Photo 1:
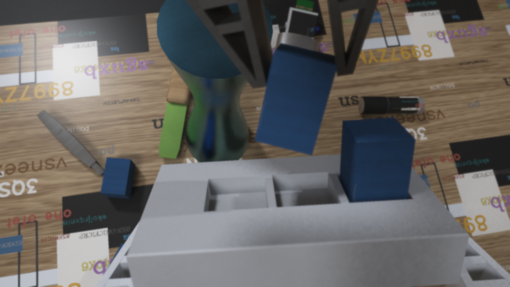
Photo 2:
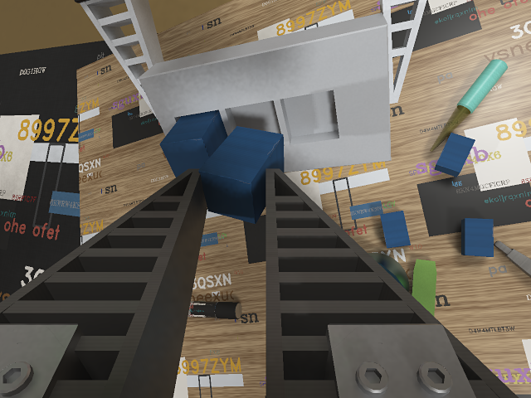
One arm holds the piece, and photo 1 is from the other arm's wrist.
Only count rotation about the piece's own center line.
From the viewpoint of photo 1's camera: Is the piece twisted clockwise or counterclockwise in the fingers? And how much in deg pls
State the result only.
3° counterclockwise
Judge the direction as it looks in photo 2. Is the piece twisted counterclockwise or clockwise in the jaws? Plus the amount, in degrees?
3° counterclockwise
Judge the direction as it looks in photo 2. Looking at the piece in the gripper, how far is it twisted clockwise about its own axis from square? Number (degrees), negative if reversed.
-3
